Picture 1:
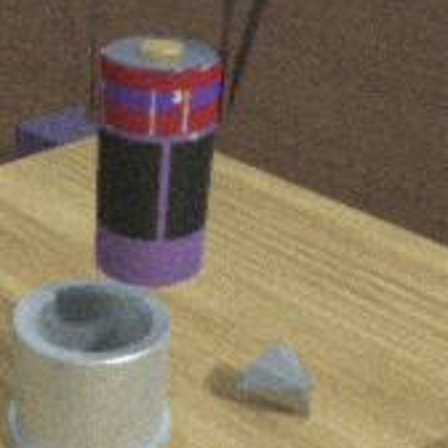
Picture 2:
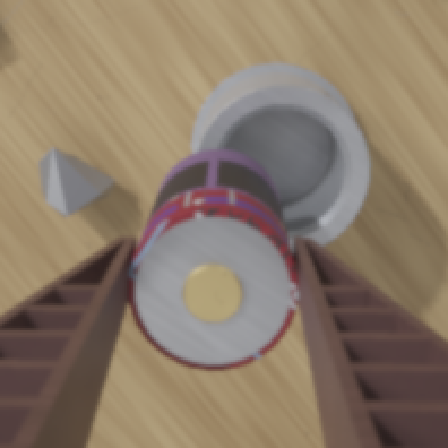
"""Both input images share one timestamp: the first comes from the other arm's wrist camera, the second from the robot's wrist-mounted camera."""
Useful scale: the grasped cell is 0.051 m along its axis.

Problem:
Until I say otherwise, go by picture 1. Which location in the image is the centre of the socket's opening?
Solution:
[91, 316]
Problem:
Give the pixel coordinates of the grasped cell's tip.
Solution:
[148, 261]
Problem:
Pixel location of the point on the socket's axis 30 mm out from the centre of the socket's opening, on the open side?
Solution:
[93, 205]
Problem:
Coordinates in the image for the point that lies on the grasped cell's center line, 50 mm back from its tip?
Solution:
[161, 51]
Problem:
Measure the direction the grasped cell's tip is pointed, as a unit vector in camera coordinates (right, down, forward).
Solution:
[-0.01, 0.79, 0.61]
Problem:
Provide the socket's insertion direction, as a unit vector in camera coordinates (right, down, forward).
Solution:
[-0.01, 0.79, 0.61]
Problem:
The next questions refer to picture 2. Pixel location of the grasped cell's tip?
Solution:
[217, 209]
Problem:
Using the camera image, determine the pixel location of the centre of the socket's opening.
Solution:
[282, 172]
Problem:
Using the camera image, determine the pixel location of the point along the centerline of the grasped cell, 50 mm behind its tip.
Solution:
[212, 292]
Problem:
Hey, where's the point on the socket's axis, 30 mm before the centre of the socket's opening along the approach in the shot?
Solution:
[291, 205]
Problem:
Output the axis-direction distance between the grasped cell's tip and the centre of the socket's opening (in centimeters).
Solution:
1.24 cm
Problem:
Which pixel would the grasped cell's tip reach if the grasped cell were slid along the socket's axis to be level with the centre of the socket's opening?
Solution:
[218, 195]
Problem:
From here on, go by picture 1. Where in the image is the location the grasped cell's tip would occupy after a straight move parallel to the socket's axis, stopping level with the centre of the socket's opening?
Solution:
[145, 304]
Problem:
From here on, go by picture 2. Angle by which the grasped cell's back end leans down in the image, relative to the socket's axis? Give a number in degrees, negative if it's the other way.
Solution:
0
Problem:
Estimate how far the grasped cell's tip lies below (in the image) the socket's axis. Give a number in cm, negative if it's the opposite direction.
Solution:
0.54
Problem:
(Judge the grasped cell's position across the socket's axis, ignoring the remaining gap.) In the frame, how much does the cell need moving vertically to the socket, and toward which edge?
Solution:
5.4 mm, toward the top edge
